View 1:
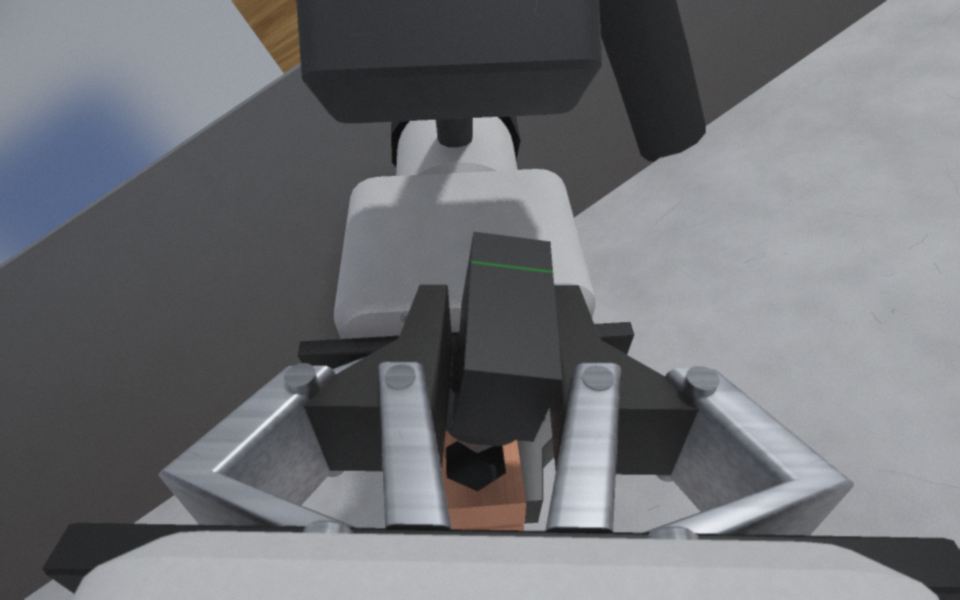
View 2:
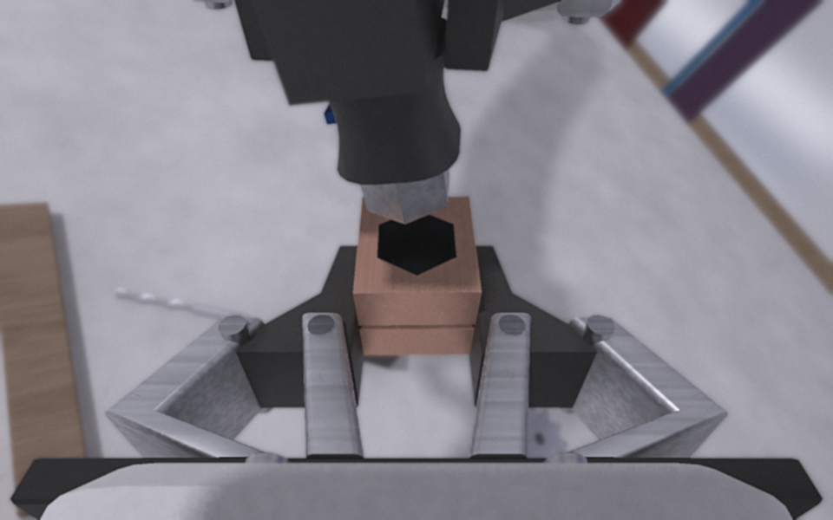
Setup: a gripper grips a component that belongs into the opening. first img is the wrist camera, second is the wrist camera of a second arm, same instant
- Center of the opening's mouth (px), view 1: [475, 460]
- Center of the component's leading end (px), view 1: [477, 424]
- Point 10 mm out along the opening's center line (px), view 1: [474, 437]
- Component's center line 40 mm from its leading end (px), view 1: [507, 315]
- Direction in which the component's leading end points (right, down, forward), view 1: [-0.14, 0.66, 0.74]
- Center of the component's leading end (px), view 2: [410, 196]
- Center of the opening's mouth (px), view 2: [416, 240]
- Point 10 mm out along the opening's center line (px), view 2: [416, 201]
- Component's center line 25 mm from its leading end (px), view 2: [378, 38]
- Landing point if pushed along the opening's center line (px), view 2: [410, 246]
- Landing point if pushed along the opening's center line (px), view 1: [479, 453]
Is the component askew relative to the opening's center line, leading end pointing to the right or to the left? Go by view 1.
Left
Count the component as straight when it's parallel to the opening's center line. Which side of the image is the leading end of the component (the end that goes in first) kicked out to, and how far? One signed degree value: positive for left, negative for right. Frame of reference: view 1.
9°
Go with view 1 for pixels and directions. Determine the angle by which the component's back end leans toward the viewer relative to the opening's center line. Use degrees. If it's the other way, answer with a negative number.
7
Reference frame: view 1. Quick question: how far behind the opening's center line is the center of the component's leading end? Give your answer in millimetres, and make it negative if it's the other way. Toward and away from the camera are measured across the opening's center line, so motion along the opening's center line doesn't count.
1.6
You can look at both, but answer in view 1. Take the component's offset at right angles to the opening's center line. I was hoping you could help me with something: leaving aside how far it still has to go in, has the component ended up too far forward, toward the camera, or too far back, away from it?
back
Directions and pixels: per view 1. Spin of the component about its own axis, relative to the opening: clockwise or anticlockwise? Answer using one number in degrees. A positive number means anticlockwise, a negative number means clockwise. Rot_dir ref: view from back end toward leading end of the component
-6
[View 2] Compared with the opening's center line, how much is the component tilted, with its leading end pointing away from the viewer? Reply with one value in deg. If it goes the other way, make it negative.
-7
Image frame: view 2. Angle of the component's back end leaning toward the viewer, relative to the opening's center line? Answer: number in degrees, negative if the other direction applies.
-7
